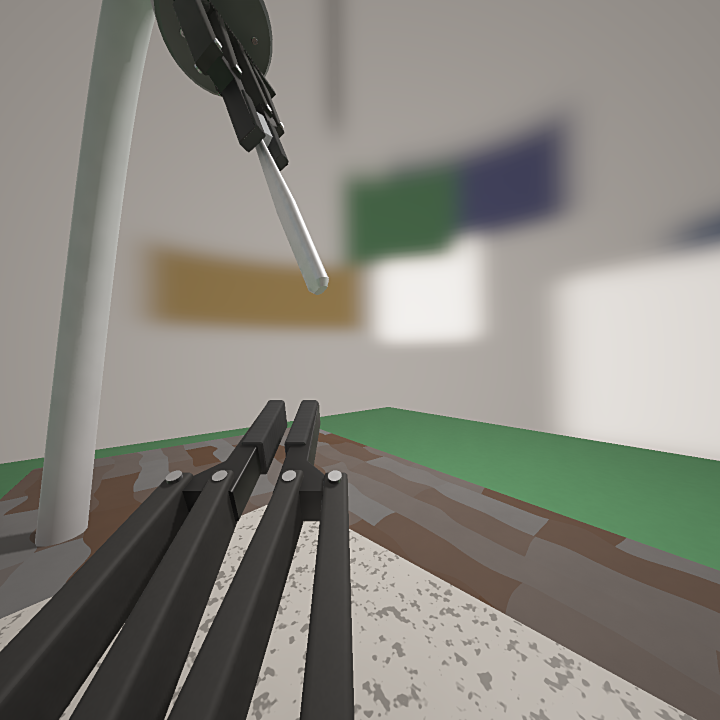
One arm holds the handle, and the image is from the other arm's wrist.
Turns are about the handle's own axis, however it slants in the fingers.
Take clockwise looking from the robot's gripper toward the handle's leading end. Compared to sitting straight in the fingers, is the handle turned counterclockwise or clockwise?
clockwise

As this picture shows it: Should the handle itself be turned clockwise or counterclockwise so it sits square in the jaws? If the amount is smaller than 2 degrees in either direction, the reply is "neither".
clockwise

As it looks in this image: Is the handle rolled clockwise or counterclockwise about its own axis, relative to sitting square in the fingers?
counterclockwise

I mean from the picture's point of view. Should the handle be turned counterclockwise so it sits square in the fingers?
no
